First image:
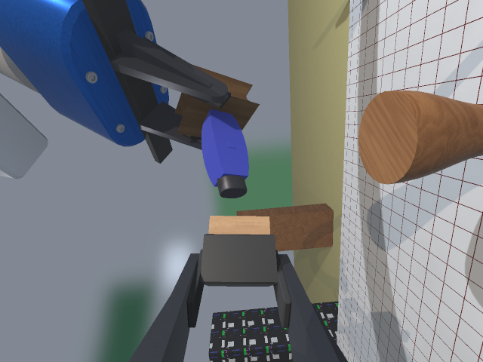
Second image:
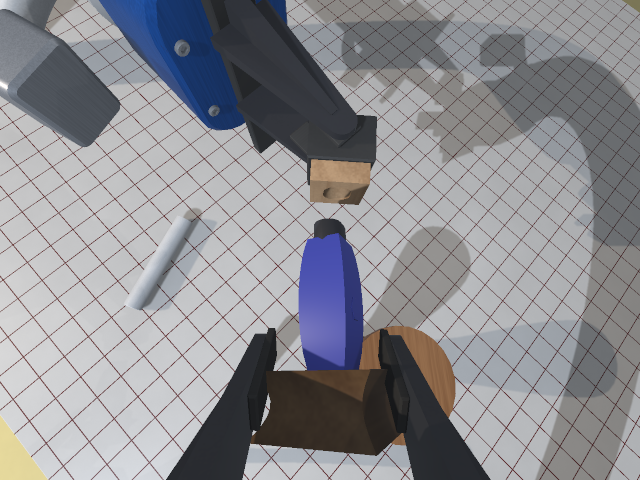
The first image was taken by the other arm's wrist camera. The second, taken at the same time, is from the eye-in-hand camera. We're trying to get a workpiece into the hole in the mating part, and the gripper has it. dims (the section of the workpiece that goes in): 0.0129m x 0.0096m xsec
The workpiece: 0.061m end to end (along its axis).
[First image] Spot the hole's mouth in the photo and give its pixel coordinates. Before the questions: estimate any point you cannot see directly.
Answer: (239, 223)
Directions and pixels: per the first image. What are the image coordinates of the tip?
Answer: (233, 193)
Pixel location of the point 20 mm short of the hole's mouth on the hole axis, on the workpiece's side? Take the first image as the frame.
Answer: (239, 181)
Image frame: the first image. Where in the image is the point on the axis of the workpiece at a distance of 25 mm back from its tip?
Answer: (223, 149)
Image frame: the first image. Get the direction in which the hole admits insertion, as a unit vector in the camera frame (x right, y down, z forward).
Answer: [-0.01, 0.89, -0.45]
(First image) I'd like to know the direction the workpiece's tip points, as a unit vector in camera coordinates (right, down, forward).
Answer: [0.21, 0.85, -0.49]
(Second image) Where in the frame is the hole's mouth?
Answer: (336, 193)
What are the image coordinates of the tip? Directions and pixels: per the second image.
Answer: (329, 226)
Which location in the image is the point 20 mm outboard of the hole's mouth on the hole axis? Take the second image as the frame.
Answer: (334, 248)
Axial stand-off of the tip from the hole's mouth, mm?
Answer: 12.8 mm
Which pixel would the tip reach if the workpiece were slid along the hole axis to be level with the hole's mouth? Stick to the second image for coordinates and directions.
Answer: (331, 190)
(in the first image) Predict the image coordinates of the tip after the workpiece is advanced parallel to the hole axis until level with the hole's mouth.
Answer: (233, 221)
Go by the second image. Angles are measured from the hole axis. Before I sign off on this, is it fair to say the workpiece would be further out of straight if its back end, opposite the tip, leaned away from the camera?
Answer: No
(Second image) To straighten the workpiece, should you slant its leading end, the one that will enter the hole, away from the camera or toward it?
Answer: toward
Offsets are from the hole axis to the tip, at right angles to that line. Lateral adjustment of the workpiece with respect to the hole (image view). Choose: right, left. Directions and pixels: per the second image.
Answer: Right
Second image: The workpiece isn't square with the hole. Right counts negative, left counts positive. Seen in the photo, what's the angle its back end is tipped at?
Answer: -4°
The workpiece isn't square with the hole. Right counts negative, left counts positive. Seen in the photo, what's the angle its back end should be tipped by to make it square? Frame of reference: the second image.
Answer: 4°
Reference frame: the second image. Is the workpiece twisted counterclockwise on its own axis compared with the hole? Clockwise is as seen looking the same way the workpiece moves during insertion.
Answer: Yes
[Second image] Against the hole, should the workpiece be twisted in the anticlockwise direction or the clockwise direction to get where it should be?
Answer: clockwise
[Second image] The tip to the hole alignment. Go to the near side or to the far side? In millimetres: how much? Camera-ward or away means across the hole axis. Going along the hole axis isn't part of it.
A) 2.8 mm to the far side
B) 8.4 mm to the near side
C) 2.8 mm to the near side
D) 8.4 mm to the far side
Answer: A
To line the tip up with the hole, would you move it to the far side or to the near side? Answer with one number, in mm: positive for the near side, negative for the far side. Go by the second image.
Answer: -2.8
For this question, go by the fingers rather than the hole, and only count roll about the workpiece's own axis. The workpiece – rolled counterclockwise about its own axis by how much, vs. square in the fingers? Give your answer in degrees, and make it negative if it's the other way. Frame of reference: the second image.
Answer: 24
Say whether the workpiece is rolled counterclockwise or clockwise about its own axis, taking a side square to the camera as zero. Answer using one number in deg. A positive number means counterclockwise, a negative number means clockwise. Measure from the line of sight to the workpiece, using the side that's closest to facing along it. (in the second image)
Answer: 23
